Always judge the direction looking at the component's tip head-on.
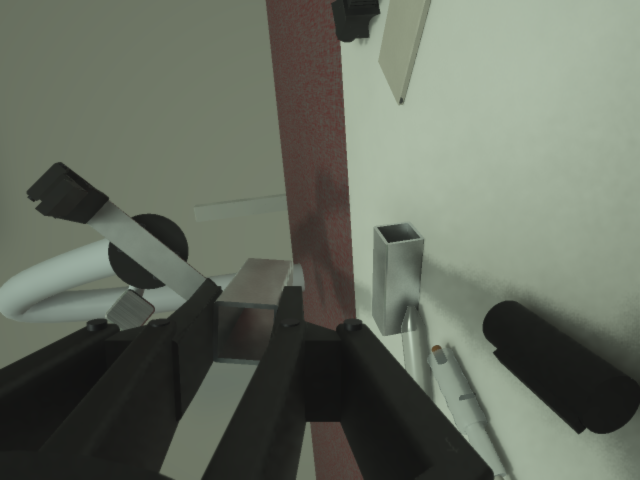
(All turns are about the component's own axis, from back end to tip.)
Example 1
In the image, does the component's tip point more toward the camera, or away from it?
away
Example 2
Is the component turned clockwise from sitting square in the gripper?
no
